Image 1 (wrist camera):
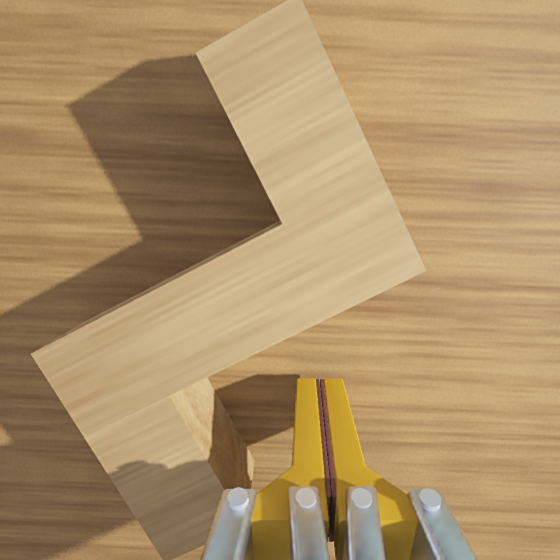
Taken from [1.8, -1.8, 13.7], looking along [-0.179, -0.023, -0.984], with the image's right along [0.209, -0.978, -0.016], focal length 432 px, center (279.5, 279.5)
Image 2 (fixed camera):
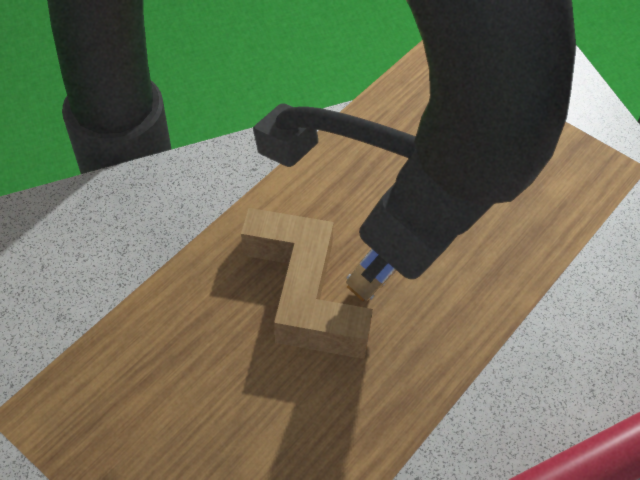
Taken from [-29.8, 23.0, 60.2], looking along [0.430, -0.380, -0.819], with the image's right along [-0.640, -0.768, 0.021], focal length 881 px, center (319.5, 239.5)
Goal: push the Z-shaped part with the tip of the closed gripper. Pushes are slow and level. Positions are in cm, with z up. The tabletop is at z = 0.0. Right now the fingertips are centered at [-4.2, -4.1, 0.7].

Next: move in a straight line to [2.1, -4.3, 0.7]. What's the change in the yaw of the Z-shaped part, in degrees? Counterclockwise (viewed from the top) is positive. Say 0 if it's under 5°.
18

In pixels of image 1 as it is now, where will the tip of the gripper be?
[374, 209]

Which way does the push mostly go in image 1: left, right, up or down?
up

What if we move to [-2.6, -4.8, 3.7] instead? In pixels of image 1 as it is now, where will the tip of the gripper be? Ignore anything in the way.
[367, 402]

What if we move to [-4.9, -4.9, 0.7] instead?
[337, 425]
